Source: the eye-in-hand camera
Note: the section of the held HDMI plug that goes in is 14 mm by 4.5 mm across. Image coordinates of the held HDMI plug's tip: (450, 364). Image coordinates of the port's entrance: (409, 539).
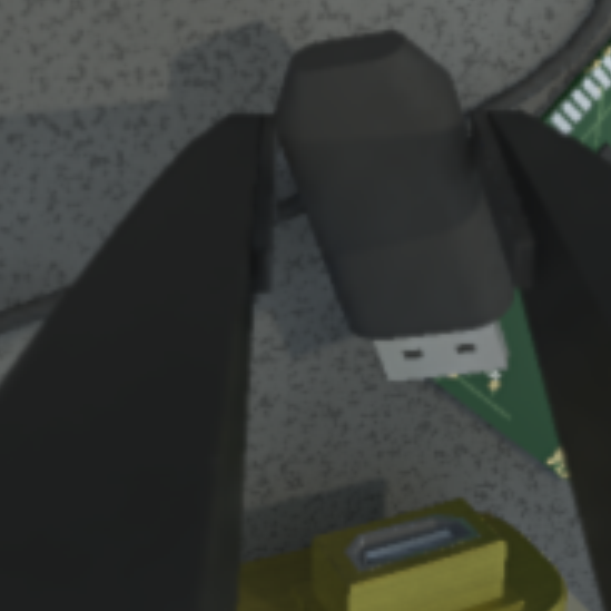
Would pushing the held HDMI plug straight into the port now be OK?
Not yet. Swing the held HDMI plug's back end 15° right and 10° farther from the camera, pivoting on its tip. Roll it 35° counterclockwise, as seen from its back end. Move the held HDMI plug 4.0 mm left and 3.3 mm closer to the camera. Then push it straight in.
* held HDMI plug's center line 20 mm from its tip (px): (407, 237)
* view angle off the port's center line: 50°
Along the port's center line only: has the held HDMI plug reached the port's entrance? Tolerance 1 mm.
no
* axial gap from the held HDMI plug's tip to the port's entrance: 25.6 mm
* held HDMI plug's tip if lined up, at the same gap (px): (414, 377)
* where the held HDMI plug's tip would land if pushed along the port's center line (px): (442, 524)
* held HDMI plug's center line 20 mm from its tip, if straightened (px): (455, 217)
